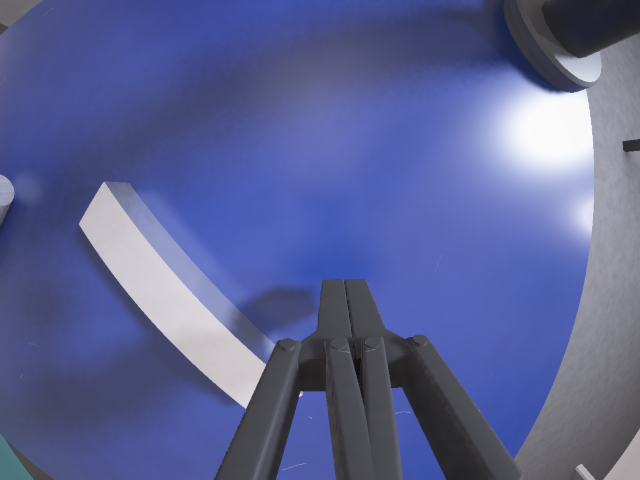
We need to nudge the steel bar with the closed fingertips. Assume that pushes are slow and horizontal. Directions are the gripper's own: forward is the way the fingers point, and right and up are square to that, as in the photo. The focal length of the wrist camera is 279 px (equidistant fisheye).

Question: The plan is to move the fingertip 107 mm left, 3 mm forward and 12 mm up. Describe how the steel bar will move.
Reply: It slides, and turns counterclockwise by about 20° (seen from above).

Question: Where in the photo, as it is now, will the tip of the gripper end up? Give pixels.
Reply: (135, 265)

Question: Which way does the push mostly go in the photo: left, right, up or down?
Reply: left

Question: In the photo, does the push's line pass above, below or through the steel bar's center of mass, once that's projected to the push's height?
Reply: Above it
